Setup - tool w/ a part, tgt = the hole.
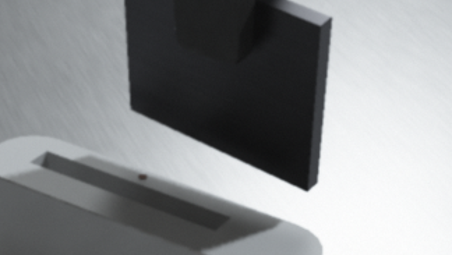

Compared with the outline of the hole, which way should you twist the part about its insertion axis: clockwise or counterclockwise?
Twist it counterclockwise.

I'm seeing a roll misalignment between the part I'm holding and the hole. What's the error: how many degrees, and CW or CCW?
3.5° CW

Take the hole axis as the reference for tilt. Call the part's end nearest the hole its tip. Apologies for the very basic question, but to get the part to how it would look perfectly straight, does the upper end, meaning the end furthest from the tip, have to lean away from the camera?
Yes

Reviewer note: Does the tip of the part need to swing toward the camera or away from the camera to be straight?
The tip needs to swing 9.8° toward the camera.

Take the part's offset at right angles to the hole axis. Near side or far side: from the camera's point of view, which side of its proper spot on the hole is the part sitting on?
Far side

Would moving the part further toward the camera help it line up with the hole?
Yes

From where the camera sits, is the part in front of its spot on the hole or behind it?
behind

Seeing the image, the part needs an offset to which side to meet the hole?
The left
